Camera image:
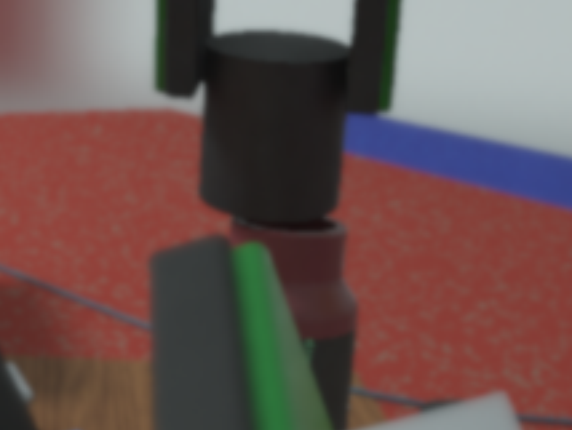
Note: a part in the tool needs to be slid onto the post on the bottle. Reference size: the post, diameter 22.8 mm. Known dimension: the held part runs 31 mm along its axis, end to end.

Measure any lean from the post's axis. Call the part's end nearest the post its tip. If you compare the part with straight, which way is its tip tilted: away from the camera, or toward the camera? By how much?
Away from the camera, 7.8 degrees
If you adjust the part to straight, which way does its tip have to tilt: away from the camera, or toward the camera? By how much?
Toward the camera, 7.8 degrees
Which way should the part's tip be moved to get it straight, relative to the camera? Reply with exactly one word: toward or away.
toward
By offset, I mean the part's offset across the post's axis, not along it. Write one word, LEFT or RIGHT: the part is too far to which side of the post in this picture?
LEFT
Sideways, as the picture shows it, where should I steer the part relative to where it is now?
Further right
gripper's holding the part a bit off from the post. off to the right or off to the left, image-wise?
to the left
